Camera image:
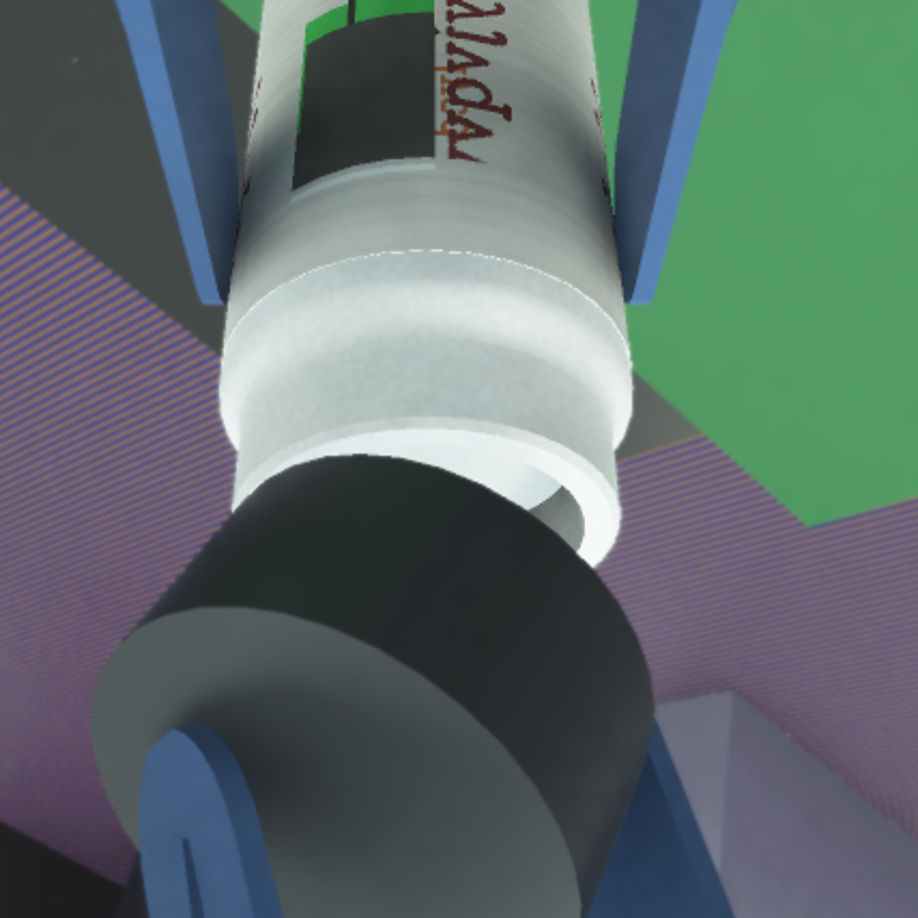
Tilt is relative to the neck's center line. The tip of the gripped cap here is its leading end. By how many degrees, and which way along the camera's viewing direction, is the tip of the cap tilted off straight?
21° away from the camera

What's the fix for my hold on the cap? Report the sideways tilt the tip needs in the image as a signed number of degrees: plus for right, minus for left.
-23°

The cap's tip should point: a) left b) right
a

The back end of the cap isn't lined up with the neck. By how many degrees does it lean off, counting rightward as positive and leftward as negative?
-23°
